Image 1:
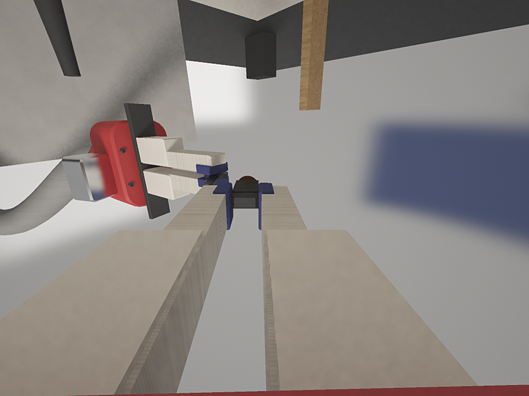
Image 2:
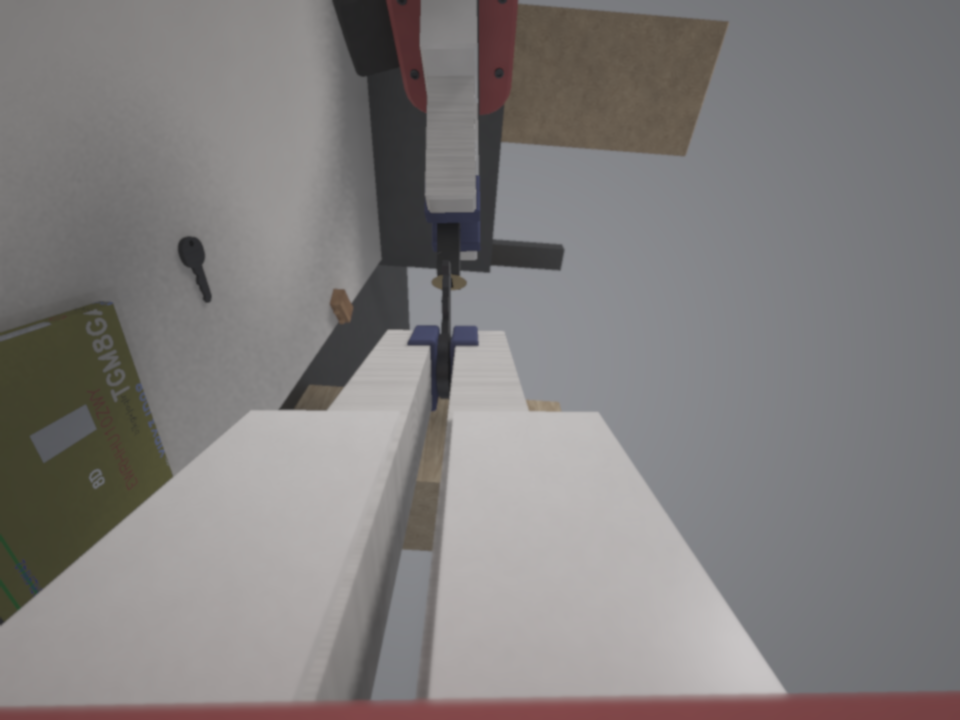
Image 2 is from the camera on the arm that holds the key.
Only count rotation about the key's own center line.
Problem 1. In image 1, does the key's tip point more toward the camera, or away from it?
Toward
